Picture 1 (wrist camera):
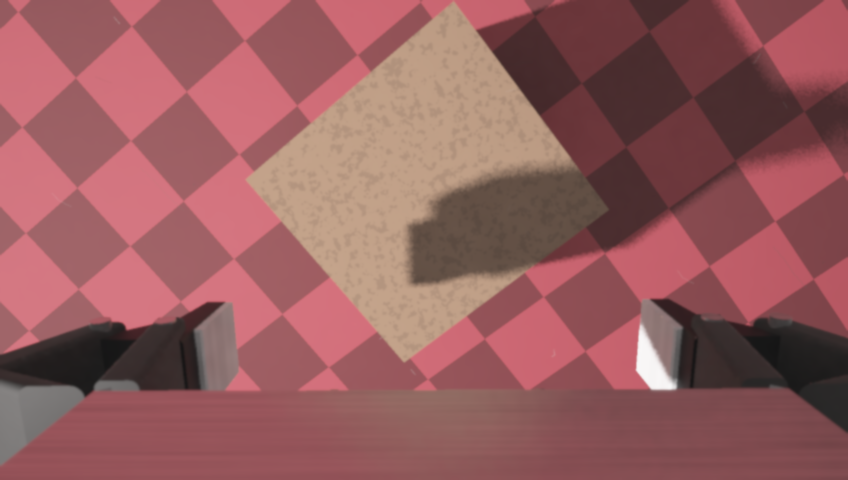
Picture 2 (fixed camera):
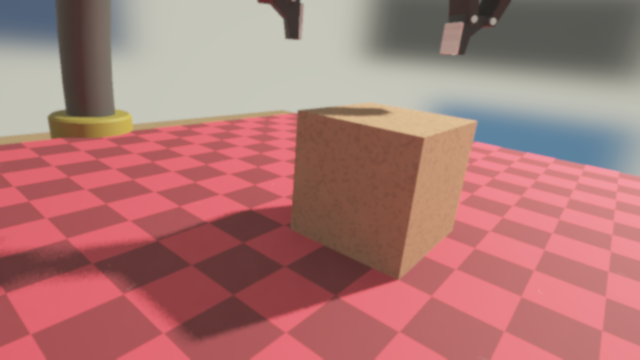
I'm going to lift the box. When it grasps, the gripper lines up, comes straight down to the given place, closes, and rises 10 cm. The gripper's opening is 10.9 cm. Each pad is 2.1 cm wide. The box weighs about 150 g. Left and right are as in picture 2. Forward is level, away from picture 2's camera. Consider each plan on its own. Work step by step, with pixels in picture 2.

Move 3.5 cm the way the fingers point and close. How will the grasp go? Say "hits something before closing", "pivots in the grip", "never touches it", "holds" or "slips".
Open fingertips: (295, 94) and (437, 102)
Their height above the table: 8.8 cm
Way in: clear.
Between the pads: nothing. They close 0.6 cm short of it.
Answer: never touches it

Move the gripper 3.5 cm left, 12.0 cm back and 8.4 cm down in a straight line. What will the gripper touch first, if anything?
Path of the gripper's tip: (376, 47) to (313, 236)
Height above the table: 12.3 cm to 3.9 cm
After 7.5 cm, a finger hits the box at (446, 127).
Answer: The box

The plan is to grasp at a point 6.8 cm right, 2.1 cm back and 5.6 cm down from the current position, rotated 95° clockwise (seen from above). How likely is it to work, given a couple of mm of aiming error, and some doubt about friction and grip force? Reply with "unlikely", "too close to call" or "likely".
Open fingertips: (434, 125) and (521, 166)
Their height above the table: 6.7 cm
Way in: clear.
The fingers overlap it by 1.5 cm from their tips.
They meet a corner or a slope.
That's too steep for friction to hold.
Answer: unlikely

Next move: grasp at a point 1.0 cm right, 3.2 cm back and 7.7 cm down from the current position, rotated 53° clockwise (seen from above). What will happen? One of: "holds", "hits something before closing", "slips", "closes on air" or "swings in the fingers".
Open fingertips: (320, 150) and (462, 192)
Their height above the table: 4.6 cm
Way in: clear.
The fingers overlap it by 3.6 cm from their tips.
Width at the pads: 8.2 cm
Once gripped, the pads press on it head-on.
Weight: about 150 g
Center of mass: (382, 176), 0.3 cm horizontally from the middle of where it's gripped
The pads can hold that.
Answer: holds

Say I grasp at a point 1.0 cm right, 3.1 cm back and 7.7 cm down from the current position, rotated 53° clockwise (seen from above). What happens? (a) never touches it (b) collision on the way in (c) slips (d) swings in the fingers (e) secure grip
Open fingertips: (320, 150) and (462, 192)
Their height above the table: 4.6 cm
Way in: clear.
The fingers overlap it by 3.6 cm from their tips.
Width at the pads: 8.2 cm
Once gripped, the pads press on it head-on.
Weight: about 150 g
Center of mass: (382, 176), 0.2 cm horizontally from the middle of where it's gripped
The pads can hold that.
Answer: e

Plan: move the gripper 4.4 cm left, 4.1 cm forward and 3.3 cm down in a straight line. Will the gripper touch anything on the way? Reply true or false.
Path of the gripper's tip: (376, 47) to (311, 86)
Height above the table: 12.3 cm to 9.0 cm
Nothing is in the way.
Answer: false

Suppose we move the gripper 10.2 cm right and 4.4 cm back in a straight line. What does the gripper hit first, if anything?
Path of the gripper's tip: (376, 47) to (562, 62)
Height above the table: 12.3 cm to 12.3 cm
Nothing is in the way.
Answer: Nothing

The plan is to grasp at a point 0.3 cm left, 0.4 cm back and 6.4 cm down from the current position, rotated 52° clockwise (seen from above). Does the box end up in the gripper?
Open fingertips: (305, 125) and (432, 156)
Their height above the table: 5.9 cm
Way in: a finger hits the box at (434, 123).
Answer: No.
